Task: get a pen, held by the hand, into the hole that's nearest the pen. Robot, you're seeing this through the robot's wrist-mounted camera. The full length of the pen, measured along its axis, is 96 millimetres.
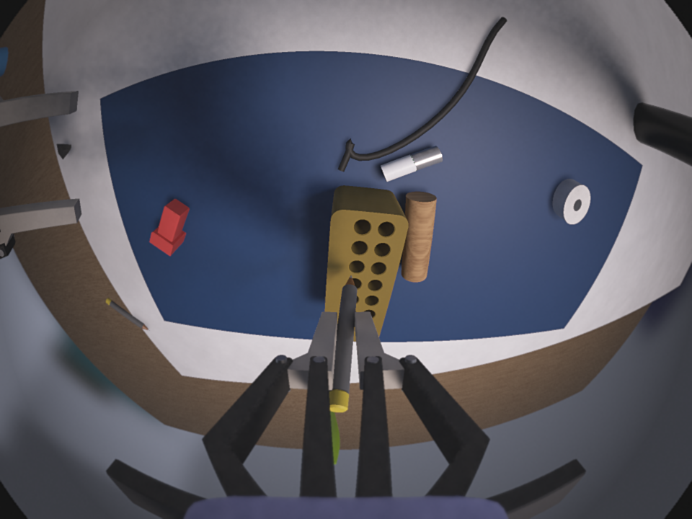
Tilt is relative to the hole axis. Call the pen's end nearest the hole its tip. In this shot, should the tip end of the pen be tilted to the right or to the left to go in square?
It should be tilted to the left.

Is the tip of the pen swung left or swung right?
It's swung right.

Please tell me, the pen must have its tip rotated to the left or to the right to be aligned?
To the left.

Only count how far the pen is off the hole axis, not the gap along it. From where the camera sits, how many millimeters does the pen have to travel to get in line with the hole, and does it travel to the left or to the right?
4 mm, to the right

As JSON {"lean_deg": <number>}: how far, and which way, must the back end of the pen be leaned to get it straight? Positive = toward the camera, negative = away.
{"lean_deg": 5}
